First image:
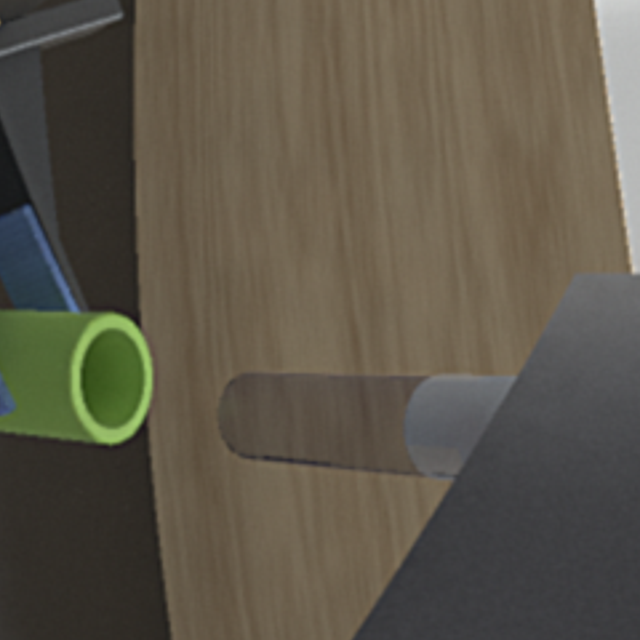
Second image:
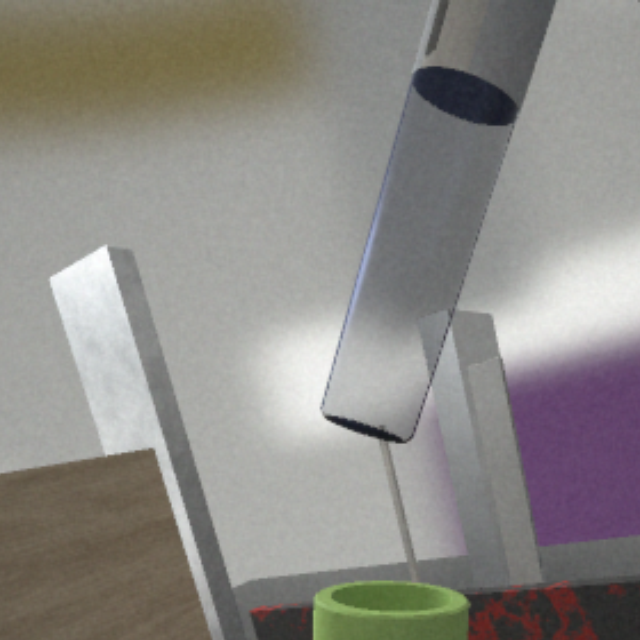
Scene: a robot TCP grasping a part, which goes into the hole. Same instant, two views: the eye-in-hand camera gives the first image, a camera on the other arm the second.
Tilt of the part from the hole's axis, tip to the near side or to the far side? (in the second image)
Far side
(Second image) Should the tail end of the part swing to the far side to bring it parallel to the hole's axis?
Yes
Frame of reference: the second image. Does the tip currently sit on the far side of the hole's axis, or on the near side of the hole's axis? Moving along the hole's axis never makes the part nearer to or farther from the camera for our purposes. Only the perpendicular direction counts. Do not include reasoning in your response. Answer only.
Far side
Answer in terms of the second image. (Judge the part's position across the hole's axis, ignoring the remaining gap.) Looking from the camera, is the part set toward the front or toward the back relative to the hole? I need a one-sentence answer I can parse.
It is set toward the back.
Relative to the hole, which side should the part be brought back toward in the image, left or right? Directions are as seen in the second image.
Right
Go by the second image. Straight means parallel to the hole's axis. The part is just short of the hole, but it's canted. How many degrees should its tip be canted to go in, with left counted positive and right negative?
-16°
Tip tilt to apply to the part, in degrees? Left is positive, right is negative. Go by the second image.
-16°
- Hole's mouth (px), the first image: (113, 378)
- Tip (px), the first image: (249, 415)
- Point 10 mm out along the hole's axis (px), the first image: (158, 381)
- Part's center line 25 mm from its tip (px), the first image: (351, 422)
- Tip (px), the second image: (365, 429)
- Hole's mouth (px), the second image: (391, 596)
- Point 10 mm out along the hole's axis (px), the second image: (393, 525)
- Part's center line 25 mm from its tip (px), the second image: (419, 249)
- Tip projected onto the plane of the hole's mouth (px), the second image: (361, 584)
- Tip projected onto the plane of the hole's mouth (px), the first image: (140, 407)
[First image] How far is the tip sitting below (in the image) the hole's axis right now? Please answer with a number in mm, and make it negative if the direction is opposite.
+4.5
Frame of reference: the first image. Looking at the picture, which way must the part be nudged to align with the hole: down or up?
Up
